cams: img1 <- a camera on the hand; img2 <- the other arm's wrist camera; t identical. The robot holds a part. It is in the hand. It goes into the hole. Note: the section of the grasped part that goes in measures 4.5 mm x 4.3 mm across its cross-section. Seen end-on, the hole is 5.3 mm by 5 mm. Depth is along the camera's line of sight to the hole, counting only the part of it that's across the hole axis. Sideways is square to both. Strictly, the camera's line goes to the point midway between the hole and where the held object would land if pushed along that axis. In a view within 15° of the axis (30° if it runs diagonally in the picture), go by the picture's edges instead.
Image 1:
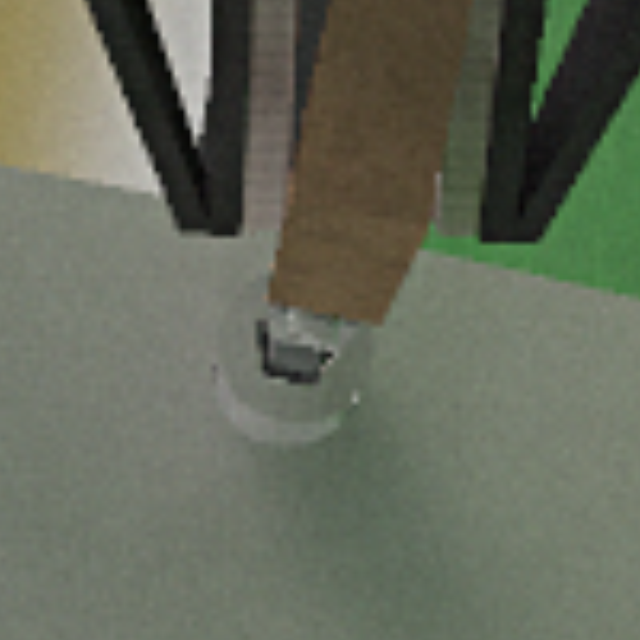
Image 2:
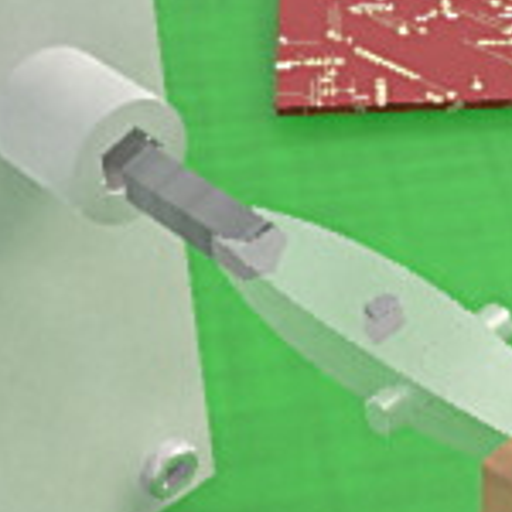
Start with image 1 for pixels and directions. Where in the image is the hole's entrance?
[295, 346]
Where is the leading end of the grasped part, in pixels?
[298, 342]
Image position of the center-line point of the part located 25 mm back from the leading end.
[326, 259]
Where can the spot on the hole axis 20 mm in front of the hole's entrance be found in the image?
[315, 283]
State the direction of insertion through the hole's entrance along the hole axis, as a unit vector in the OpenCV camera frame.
[0.01, -0.04, 1.00]
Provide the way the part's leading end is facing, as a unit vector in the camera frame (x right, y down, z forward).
[0.01, -0.04, 1.00]
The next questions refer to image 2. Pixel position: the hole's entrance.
[130, 162]
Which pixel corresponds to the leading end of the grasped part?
[144, 172]
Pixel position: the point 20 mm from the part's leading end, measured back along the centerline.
[331, 297]
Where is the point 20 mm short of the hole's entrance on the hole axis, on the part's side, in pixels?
[315, 284]
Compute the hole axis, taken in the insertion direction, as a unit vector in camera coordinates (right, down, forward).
[-0.73, -0.42, 0.53]
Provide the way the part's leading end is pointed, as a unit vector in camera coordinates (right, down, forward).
[-0.73, -0.42, 0.53]
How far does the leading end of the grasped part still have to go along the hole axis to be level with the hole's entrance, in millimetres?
1.6 mm
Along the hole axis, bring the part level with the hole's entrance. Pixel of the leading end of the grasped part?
[130, 163]
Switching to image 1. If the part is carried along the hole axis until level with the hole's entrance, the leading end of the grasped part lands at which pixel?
[296, 347]
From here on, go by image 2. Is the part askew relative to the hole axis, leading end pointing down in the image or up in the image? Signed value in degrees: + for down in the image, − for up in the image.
0
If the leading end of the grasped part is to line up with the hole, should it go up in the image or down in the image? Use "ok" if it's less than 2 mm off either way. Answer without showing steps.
ok
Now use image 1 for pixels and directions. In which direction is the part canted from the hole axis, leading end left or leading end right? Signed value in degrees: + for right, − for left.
0
